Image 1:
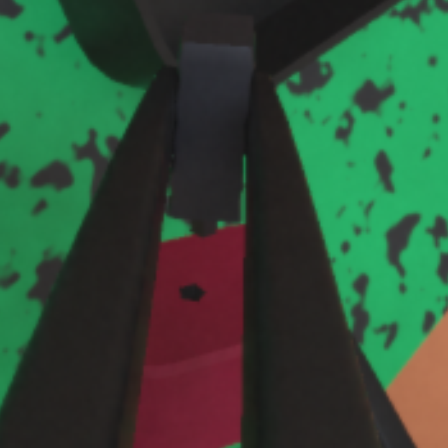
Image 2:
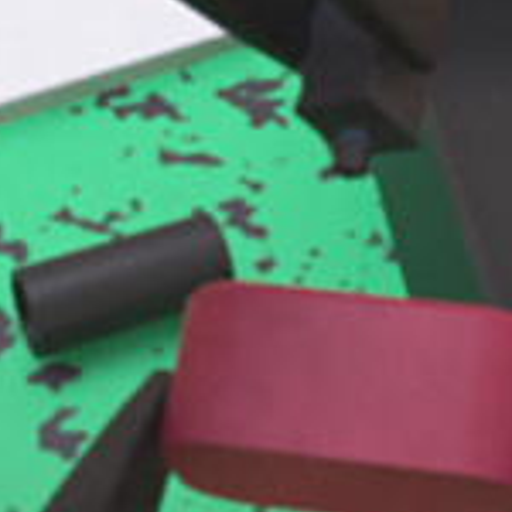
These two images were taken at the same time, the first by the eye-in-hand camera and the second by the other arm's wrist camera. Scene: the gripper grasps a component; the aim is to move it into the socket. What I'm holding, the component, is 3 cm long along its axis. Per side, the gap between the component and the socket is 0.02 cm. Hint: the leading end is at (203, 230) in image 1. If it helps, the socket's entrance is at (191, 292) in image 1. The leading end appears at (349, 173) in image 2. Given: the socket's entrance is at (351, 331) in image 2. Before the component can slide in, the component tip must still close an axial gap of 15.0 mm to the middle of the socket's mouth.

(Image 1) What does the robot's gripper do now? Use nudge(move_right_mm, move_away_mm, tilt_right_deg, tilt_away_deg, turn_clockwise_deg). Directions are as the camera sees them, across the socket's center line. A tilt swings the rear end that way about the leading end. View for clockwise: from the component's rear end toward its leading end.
nudge(-1.0, 6.4, 0, -2, -27)
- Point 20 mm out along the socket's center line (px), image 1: (201, 172)
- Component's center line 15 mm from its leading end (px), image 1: (210, 131)
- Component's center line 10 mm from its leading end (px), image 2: (363, 89)
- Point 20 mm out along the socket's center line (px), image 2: (378, 156)
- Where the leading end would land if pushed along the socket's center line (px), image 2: (326, 310)
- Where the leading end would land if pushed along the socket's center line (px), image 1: (196, 322)
